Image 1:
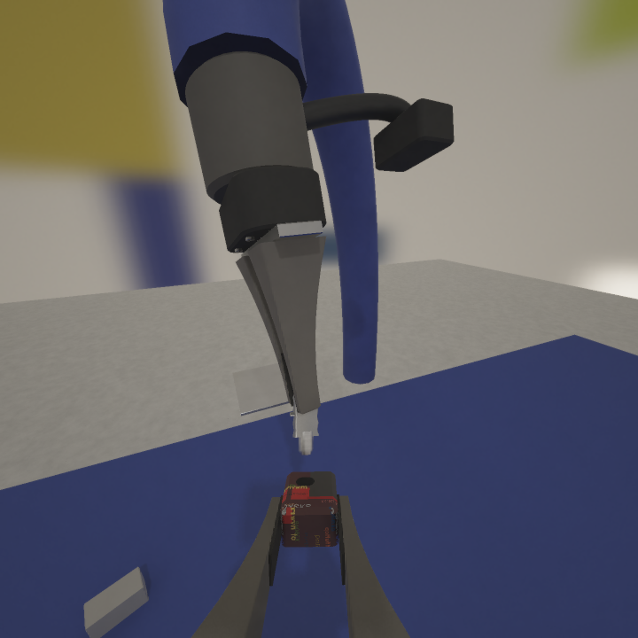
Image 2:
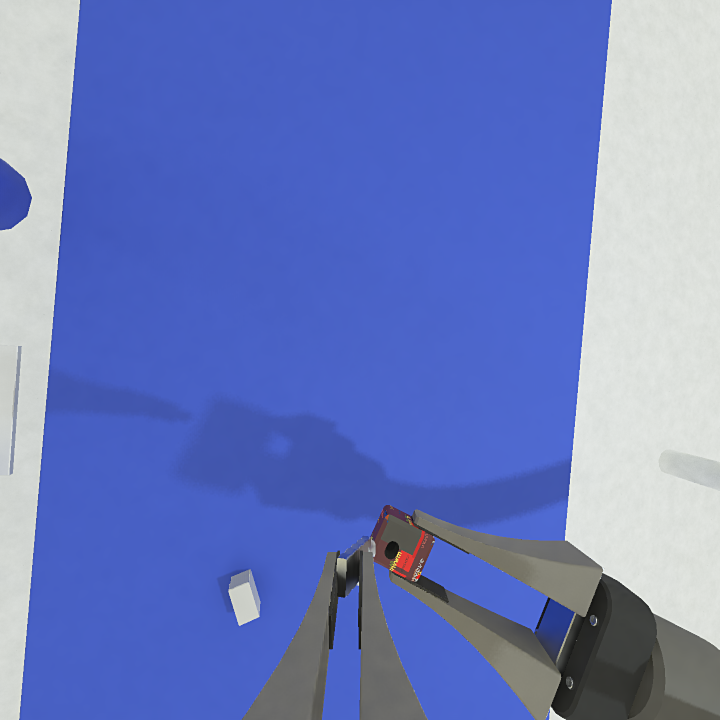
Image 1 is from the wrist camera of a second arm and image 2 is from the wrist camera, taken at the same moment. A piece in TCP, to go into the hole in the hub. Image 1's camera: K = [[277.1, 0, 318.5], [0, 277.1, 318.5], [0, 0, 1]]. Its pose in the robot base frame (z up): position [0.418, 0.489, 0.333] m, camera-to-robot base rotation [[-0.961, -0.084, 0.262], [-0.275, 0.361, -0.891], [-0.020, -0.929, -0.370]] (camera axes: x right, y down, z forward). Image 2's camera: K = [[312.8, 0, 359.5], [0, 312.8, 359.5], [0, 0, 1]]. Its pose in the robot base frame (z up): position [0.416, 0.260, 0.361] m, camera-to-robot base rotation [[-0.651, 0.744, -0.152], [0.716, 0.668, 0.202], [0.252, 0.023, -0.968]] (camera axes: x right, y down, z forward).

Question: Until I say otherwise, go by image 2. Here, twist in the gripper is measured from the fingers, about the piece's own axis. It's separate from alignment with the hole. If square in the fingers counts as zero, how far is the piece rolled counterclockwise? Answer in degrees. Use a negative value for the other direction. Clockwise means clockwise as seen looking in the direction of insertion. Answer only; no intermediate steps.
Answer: -2

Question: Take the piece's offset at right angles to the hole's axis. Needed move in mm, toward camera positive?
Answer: -6.5 mm

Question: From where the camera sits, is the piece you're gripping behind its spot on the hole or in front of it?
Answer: In front

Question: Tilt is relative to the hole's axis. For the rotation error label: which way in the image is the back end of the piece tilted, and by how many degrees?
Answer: Left, 17°

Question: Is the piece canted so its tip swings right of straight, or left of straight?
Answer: Right

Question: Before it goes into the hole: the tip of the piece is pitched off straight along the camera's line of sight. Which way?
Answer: Away from the lens

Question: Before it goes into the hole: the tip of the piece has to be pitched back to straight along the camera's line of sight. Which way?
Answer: Toward the lens

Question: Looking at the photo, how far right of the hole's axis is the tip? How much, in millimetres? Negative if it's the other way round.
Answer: -11.2

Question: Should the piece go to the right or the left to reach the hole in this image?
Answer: The right

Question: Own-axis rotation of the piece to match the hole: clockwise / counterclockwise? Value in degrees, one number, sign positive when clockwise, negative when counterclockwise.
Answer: 26

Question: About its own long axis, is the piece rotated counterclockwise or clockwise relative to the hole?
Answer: counterclockwise
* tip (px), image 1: [305, 454]
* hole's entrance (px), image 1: [305, 481]
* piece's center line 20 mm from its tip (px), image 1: [305, 419]
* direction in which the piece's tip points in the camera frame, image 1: [0.02, 0.96, -0.28]
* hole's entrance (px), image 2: [391, 550]
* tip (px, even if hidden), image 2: [371, 547]
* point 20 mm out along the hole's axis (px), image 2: [394, 569]
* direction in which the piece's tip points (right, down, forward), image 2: [0.33, 0.25, 0.91]
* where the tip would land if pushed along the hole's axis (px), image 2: [371, 540]
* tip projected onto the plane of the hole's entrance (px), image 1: [306, 467]
